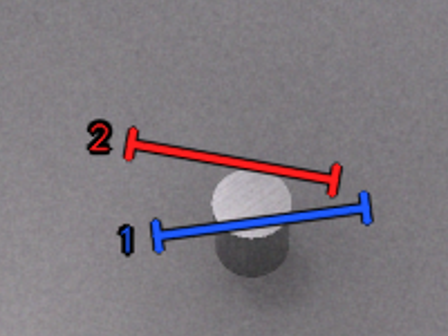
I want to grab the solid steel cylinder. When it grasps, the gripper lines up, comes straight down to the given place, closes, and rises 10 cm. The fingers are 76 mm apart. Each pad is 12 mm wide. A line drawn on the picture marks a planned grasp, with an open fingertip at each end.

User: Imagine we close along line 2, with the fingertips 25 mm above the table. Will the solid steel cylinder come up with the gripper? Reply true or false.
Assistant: false
